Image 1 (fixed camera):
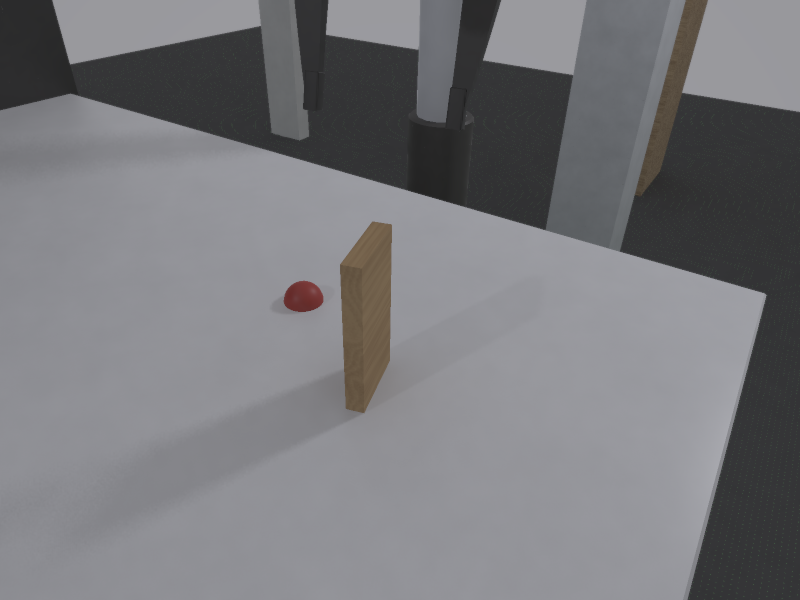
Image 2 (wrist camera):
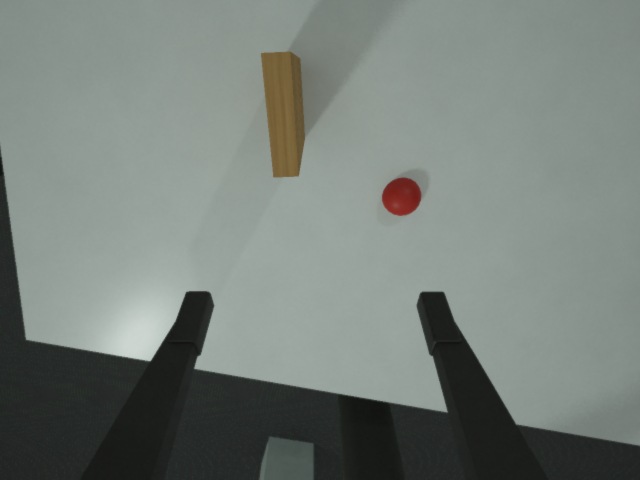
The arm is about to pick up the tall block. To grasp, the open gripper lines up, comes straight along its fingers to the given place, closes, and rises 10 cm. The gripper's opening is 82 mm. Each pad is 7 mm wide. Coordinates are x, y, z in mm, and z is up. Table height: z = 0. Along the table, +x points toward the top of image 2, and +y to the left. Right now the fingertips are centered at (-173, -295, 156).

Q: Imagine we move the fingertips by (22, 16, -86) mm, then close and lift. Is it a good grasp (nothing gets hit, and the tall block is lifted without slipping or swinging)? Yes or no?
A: No

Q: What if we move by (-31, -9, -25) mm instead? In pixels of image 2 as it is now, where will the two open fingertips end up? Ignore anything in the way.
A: (252, 321) and (415, 321)

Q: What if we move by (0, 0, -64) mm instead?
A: (242, 232) and (388, 232)

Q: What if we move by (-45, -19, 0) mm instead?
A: (267, 381) and (446, 380)

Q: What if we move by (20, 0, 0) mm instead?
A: (206, 255) and (423, 255)
